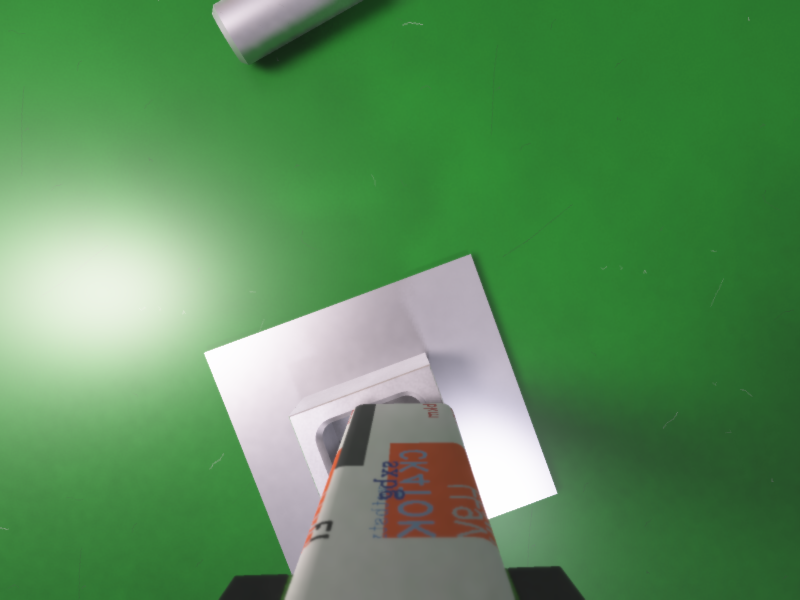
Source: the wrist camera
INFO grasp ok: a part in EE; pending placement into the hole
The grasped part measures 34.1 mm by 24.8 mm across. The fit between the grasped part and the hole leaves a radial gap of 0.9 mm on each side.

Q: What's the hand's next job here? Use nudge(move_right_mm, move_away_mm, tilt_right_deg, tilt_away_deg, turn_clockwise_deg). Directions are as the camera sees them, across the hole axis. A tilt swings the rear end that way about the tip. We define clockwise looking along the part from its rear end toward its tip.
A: nudge(-7.5, 4.0, 1, -3, -19)
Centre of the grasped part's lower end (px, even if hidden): (402, 439)
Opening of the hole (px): (380, 447)
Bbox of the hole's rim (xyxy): [316, 392, 443, 501]
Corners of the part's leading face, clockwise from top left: (353, 405), (451, 404), (452, 472), (355, 473)
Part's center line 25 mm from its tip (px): (402, 477)
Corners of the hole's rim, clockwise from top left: (316, 429), (416, 392), (443, 465), (344, 501)
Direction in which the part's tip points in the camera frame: [0.01, -0.09, 1.00]
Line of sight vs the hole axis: 22 deg
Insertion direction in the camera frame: [-0.01, -0.04, 1.00]
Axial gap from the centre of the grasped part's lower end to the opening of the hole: 3 mm
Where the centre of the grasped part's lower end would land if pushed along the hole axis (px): (402, 436)
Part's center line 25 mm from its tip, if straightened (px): (404, 473)
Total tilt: 3 deg
